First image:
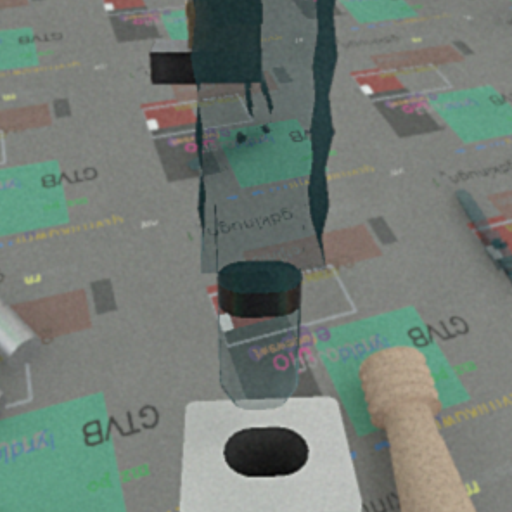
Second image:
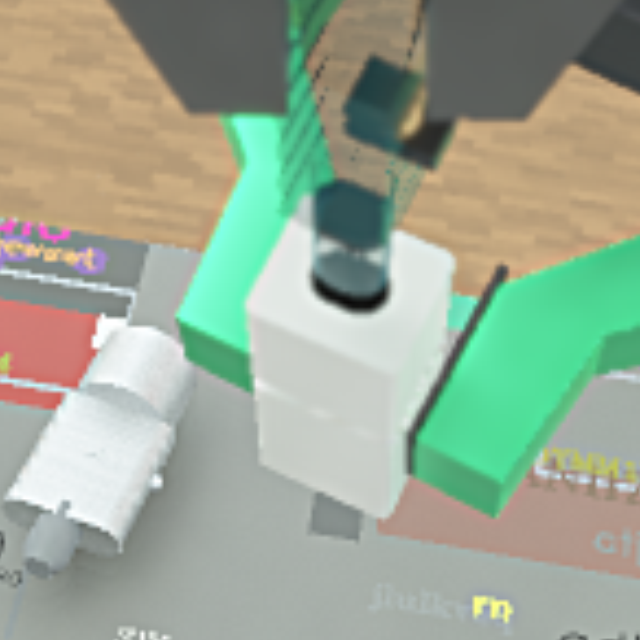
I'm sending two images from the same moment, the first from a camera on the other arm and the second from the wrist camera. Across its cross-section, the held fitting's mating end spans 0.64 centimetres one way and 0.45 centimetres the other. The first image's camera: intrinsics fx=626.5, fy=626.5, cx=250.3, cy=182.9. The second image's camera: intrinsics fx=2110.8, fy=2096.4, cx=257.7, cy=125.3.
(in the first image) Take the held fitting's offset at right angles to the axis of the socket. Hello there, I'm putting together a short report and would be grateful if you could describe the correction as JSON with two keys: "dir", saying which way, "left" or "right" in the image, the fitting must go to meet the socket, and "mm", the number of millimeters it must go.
{"dir": "right", "mm": 0.7}
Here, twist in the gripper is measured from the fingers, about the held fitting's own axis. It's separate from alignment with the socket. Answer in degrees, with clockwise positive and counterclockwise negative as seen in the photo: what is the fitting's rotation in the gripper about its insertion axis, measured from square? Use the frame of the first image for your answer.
+24°
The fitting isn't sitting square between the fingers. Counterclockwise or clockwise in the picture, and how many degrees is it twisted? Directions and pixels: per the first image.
Clockwise, 24°
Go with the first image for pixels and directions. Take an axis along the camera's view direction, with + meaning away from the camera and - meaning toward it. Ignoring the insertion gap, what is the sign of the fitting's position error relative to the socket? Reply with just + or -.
+
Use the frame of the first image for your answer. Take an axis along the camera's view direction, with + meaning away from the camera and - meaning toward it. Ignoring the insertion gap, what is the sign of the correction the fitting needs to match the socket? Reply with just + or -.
-
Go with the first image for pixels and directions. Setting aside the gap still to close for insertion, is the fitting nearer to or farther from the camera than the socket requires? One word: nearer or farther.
farther
